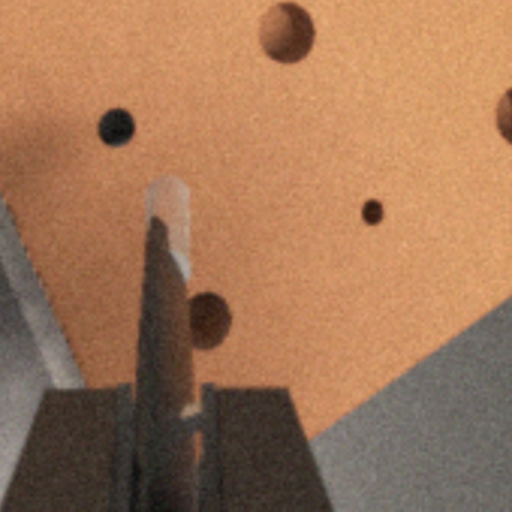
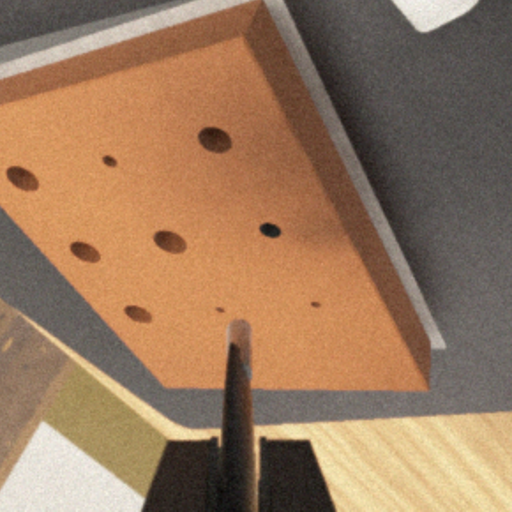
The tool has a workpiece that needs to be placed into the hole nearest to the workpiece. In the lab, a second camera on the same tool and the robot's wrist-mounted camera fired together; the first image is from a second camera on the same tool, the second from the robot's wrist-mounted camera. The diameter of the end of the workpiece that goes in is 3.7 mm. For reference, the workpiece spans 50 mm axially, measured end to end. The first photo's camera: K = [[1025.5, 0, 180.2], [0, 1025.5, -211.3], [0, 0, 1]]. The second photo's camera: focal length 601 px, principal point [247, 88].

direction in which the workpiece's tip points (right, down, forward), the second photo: [-0.01, -0.22, 0.98]
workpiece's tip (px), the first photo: [167, 192]
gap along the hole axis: 22 mm
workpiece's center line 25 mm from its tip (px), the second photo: [238, 464]
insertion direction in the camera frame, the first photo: [-0.26, 0.21, 0.94]
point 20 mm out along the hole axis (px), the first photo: [160, 149]
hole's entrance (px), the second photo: [270, 230]

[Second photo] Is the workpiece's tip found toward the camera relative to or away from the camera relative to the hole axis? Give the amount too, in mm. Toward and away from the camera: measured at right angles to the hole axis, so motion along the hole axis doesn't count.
toward, 3 mm
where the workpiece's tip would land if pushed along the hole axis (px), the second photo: [270, 218]

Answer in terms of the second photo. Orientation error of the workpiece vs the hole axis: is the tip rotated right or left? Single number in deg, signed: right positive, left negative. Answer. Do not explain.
-9

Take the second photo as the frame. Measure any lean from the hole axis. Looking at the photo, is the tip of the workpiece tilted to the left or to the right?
To the left.
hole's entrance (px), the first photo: [116, 127]
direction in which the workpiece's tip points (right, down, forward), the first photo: [-0.01, -0.22, 0.98]
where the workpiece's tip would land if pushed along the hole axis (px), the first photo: [117, 160]
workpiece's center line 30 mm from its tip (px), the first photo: [166, 490]

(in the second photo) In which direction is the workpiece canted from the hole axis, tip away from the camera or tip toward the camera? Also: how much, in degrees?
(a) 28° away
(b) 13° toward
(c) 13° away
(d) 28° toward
a
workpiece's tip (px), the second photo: [239, 328]
